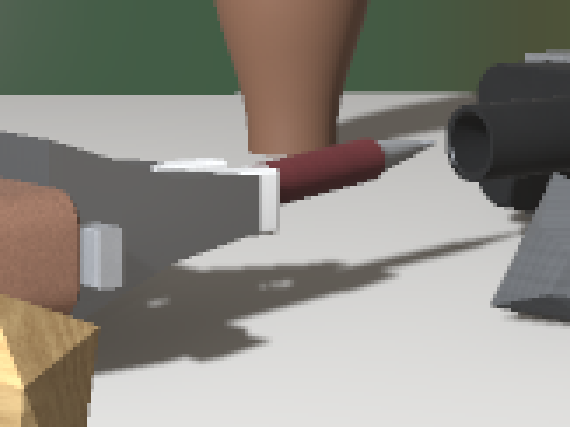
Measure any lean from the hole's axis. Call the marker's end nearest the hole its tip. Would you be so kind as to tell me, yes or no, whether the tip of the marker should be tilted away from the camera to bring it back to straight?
No
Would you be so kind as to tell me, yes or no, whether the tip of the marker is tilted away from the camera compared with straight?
Yes
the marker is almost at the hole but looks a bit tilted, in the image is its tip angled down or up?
its tip is angled up.
